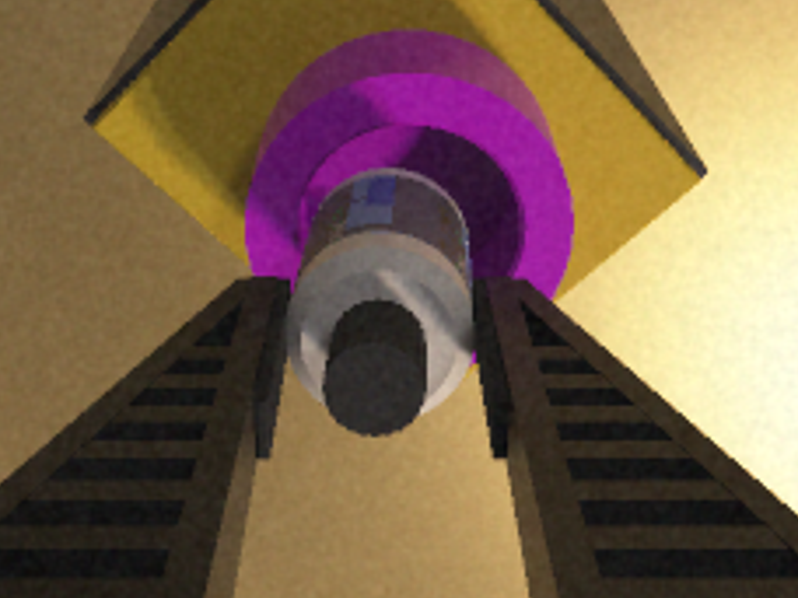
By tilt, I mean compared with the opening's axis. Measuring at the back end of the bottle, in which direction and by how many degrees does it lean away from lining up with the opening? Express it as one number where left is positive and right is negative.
+2°
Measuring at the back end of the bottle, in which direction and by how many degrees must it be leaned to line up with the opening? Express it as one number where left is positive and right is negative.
-2°
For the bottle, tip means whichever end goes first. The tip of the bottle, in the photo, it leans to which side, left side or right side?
right
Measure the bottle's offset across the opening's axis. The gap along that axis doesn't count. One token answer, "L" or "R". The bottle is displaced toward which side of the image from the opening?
L
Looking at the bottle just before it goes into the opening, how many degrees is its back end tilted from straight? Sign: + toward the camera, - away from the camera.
+5°
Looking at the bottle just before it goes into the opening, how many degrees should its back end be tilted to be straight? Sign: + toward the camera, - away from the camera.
-5°
